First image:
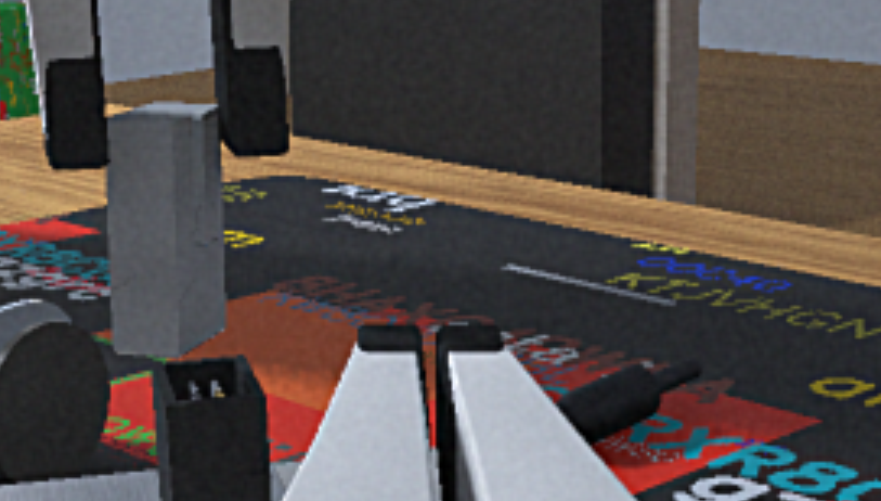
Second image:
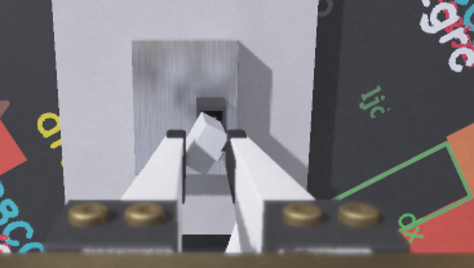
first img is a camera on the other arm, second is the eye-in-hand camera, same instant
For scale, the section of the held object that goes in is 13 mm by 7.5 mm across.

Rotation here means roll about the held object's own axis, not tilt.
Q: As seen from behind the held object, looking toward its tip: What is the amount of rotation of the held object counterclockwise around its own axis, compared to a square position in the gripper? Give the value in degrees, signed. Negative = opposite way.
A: -29
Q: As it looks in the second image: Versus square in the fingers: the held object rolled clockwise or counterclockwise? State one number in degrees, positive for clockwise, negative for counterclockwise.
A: 29
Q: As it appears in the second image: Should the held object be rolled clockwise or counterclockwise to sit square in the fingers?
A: counterclockwise
